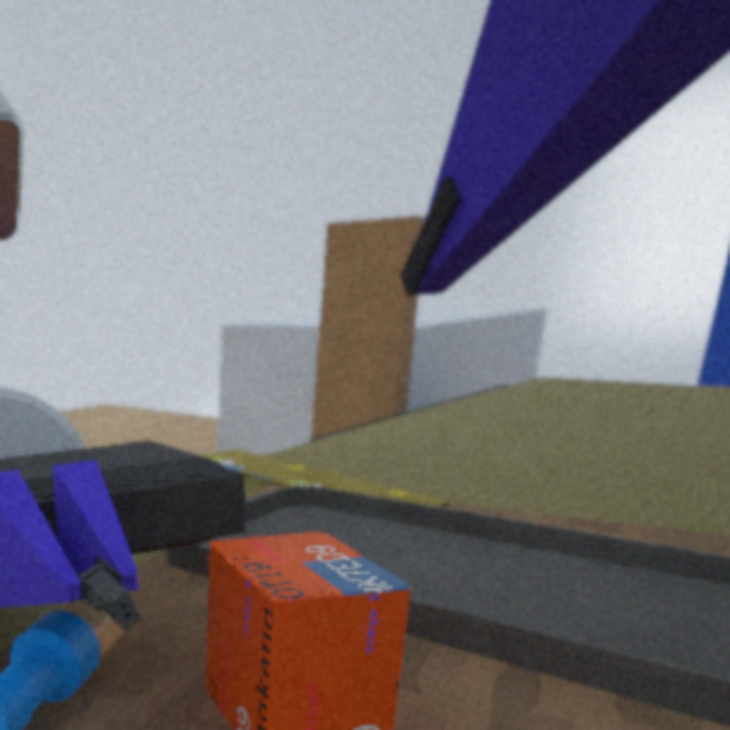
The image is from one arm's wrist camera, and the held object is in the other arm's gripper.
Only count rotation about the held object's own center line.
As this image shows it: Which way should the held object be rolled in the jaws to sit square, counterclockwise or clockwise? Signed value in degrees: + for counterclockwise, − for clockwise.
-25
